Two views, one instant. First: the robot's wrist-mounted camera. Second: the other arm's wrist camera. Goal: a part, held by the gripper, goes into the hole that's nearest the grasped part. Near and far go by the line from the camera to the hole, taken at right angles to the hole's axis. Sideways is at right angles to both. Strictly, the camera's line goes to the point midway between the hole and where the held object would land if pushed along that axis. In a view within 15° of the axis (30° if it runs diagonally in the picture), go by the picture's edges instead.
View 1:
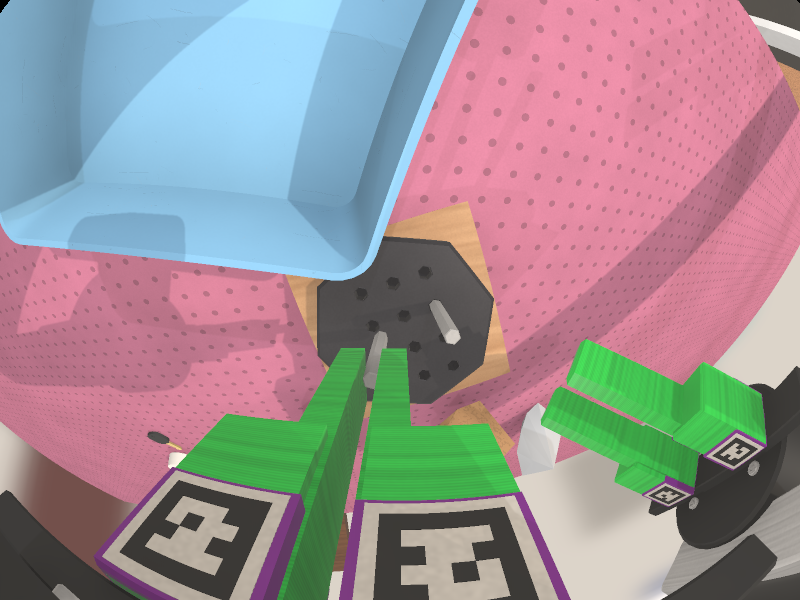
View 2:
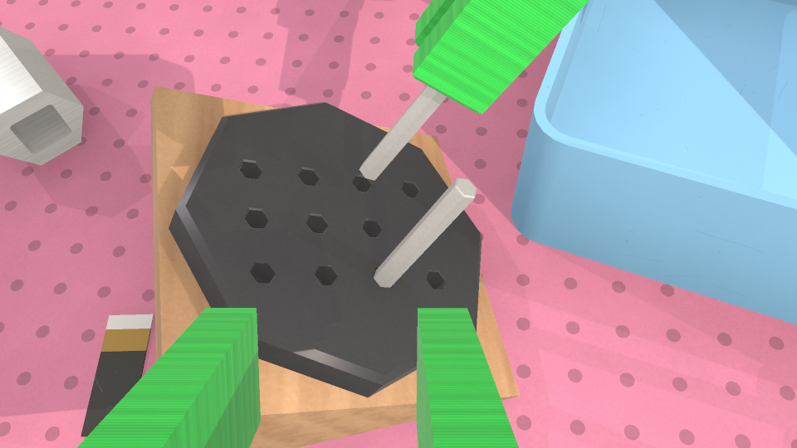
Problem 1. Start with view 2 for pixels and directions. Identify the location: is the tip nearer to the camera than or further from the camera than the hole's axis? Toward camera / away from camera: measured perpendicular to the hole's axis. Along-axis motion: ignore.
nearer

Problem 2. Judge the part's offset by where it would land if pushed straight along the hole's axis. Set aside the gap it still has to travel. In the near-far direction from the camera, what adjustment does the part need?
Move it farther from the camera.

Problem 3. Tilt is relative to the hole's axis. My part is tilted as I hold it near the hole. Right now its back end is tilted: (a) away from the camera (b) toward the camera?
a

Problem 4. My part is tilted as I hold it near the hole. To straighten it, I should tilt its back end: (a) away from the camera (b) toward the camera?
b

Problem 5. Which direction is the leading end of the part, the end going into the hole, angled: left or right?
left

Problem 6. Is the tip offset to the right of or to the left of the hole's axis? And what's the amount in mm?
0.4 mm left
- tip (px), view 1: [381, 337]
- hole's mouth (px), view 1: [372, 326]
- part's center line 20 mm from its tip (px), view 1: [377, 354]
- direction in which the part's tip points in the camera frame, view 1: [-0.01, -0.18, 0.98]
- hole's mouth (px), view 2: [362, 183]
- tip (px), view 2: [368, 172]
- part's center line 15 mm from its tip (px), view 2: [402, 132]
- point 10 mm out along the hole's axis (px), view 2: [380, 158]
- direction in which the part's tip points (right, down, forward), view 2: [-0.53, 0.54, 0.65]
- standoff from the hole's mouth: 7.6 mm
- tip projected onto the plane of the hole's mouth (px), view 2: [354, 191]
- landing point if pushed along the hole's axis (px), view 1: [381, 330]
